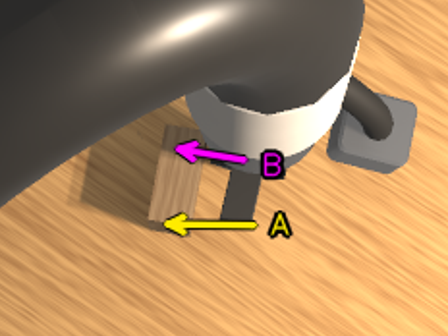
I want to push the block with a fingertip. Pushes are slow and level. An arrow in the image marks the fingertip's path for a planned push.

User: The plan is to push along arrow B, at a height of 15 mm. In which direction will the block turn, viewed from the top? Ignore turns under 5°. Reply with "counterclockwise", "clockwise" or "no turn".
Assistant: counterclockwise
